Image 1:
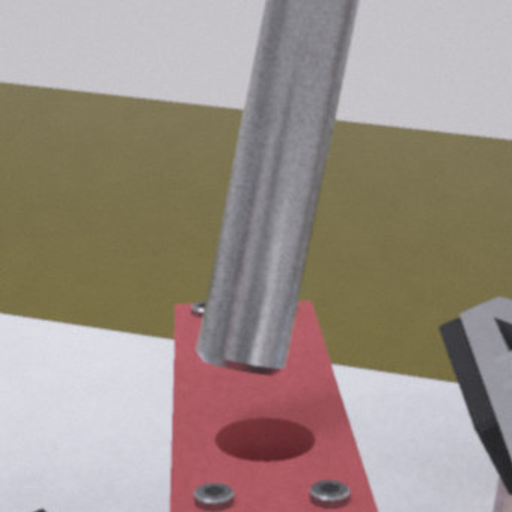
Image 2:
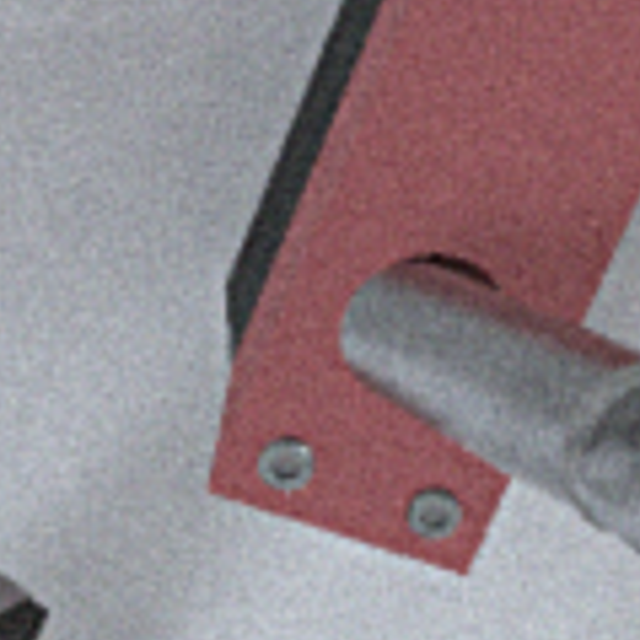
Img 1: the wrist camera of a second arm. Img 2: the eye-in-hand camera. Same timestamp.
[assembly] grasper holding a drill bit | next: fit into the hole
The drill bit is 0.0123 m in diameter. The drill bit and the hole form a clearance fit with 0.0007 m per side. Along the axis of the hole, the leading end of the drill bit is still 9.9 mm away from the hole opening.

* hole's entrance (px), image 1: (265, 439)
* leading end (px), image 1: (238, 367)
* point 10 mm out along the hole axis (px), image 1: (264, 371)
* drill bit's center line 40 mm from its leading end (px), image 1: (297, 76)
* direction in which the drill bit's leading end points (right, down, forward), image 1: [-0.19, 0.98, 0.07]
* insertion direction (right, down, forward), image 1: [0.03, 0.94, 0.35]
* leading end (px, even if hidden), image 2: (407, 330)
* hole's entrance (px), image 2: (435, 325)
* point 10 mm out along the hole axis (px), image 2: (436, 365)
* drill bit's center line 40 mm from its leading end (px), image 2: (583, 419)
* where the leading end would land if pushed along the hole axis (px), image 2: (407, 292)
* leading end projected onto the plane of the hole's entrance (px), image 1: (239, 433)
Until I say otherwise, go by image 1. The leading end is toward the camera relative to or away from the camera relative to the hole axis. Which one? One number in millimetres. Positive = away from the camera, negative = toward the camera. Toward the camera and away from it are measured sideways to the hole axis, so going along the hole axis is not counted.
+1.9
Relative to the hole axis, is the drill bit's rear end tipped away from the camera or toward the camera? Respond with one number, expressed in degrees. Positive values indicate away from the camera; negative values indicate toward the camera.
+17
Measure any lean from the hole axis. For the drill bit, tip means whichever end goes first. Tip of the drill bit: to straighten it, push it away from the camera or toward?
Away
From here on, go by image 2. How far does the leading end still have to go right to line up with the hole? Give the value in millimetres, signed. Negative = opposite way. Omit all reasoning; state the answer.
+2.4
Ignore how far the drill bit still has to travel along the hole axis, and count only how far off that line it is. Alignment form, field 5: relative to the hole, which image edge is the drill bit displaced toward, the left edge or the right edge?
Left edge
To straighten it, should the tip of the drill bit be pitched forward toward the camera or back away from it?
The tip should be pitched forward toward the camera.
